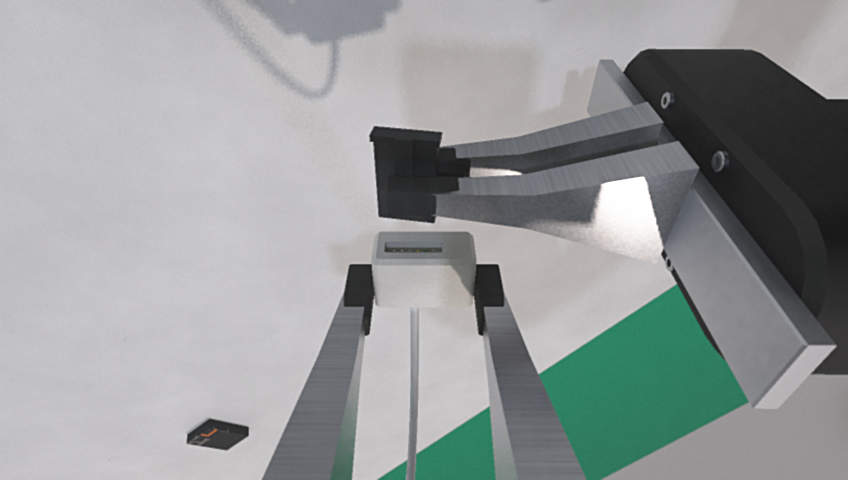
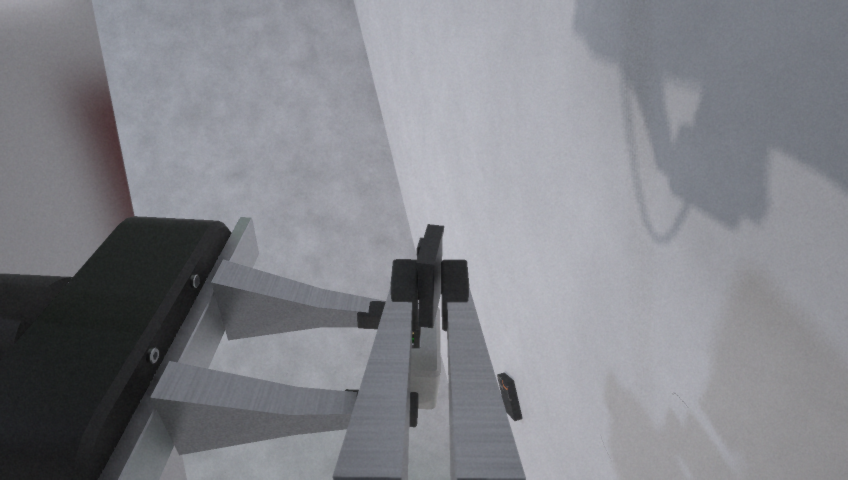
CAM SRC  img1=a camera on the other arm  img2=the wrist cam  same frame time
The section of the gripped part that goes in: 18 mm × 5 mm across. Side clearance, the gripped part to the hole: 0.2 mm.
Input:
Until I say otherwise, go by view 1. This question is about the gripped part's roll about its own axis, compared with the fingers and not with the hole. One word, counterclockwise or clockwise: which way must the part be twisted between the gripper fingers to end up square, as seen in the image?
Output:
counterclockwise

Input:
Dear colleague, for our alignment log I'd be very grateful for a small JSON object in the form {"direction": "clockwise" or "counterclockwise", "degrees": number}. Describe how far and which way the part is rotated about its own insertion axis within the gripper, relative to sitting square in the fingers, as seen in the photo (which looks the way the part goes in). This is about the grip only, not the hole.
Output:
{"direction": "clockwise", "degrees": 10}

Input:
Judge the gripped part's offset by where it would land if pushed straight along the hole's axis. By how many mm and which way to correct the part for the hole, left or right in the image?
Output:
2 mm right

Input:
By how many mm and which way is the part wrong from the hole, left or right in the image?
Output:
2 mm left

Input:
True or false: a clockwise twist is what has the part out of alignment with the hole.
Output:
True

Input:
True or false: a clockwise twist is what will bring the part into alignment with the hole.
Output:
False

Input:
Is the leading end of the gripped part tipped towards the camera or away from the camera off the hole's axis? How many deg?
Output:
4 degrees away

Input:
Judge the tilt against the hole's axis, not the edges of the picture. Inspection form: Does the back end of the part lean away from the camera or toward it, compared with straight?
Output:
The back end leans 4° toward the camera.

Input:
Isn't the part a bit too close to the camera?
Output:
No
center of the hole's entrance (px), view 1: (413, 246)
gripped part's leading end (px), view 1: (407, 216)
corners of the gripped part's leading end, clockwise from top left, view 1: (381, 208), (437, 214), (434, 224), (378, 217)
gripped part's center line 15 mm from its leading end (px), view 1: (406, 176)
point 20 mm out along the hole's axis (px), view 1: (412, 193)
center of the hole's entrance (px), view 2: (413, 327)
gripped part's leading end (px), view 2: (430, 308)
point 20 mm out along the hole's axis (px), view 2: (416, 286)
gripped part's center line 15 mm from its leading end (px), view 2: (430, 276)
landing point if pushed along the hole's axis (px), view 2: (428, 324)
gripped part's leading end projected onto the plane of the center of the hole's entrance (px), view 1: (408, 236)

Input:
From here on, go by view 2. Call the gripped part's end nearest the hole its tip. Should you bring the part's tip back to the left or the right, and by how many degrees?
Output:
The left, 4°
